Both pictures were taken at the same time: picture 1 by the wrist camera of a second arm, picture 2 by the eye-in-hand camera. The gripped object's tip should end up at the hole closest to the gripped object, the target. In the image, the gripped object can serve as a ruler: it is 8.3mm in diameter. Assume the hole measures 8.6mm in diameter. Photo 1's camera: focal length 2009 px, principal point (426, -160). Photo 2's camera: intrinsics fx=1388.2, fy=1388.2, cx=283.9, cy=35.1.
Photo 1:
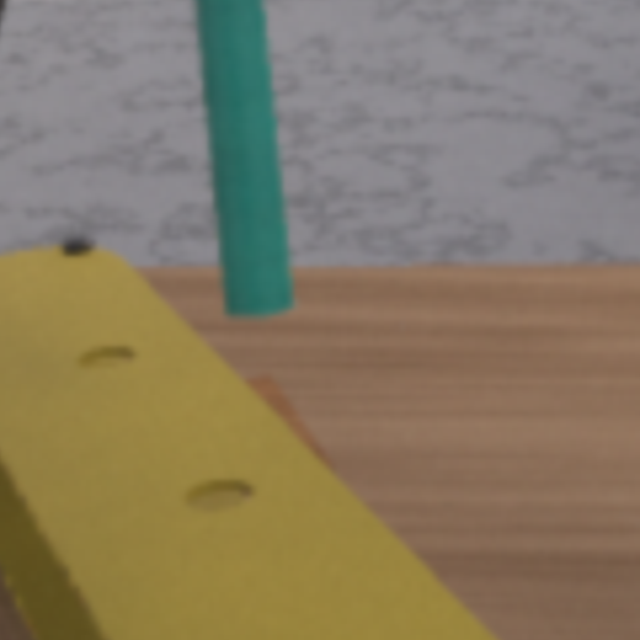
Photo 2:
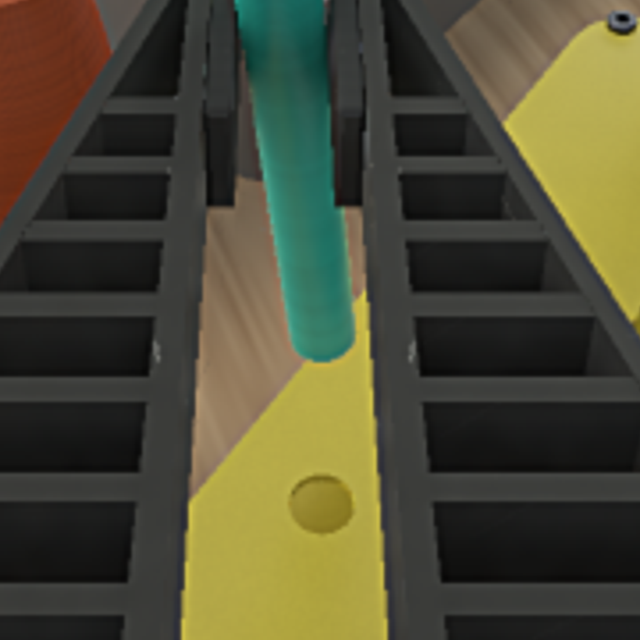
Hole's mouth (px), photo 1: (218, 494)
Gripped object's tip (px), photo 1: (260, 309)
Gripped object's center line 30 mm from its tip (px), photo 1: (234, 56)
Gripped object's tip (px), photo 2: (323, 333)
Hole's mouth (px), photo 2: (321, 503)
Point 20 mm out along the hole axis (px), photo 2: (324, 413)
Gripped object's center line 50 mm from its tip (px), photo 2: (286, 55)
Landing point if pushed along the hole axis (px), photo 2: (320, 447)
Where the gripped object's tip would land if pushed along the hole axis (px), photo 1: (275, 507)
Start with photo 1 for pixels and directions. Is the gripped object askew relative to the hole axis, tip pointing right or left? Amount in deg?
Right, 1°
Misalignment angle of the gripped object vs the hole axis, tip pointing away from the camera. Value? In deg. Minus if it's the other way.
-7
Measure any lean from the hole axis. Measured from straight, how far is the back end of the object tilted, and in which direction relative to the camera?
7°, away from the camera
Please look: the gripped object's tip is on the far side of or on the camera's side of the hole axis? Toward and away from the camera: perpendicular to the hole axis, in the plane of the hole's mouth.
Camera's side
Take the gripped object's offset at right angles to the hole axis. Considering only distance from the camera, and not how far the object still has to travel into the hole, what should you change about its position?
Move it farther from the camera
